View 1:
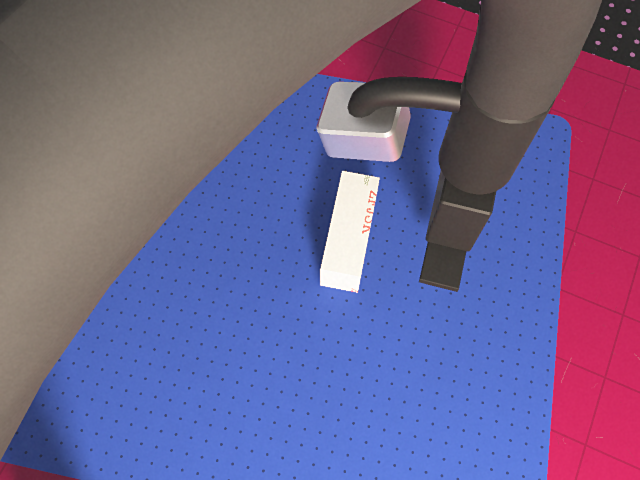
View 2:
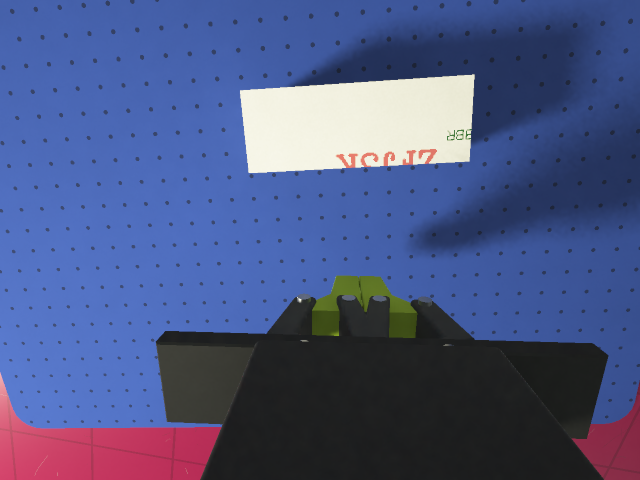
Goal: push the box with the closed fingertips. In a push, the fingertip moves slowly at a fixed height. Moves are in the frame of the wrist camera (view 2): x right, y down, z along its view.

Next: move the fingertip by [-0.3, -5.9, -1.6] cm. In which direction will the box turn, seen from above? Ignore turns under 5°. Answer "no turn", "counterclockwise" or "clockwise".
no turn

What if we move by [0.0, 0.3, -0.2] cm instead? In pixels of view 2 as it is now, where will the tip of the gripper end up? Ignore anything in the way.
[358, 295]

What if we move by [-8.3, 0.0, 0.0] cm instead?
[161, 287]

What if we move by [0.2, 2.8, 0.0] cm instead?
[363, 353]
